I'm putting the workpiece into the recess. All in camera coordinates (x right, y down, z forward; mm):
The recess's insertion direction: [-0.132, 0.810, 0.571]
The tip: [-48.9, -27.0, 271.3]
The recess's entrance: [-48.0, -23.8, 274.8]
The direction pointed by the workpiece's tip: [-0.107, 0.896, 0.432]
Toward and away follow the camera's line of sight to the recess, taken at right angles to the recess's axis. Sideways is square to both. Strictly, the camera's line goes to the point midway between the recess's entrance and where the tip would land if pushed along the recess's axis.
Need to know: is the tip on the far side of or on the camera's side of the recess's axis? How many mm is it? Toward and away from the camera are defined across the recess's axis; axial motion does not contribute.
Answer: camera's side, 0.8 mm
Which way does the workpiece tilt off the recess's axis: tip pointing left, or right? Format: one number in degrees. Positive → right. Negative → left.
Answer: 0
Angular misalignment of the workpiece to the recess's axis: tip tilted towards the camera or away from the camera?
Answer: towards
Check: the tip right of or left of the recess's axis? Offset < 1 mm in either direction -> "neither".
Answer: left
